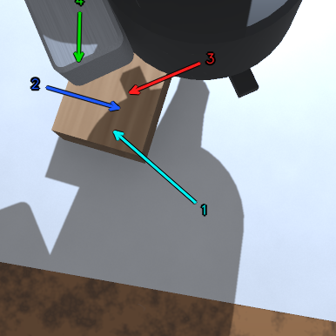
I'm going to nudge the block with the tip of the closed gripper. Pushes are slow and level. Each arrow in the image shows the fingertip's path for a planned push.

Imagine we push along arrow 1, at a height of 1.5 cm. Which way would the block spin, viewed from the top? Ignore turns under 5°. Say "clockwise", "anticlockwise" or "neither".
clockwise
